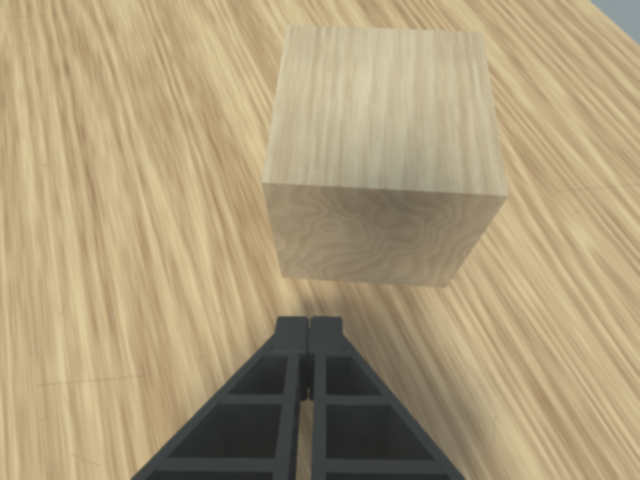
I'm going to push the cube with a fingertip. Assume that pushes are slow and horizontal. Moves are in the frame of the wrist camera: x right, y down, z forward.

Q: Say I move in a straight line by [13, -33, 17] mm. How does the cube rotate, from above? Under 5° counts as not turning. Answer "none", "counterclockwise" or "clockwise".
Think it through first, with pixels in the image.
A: The push goes from [309, 339] to [348, 233].
In the image, it goes mostly up.
The center of mass is at [372, 166]. Projected to the push's height, it's at [370, 183].
The push's line passes through the center of mass.
Pushing up, through the center of mass, slides it with almost no turn.
Answer: none
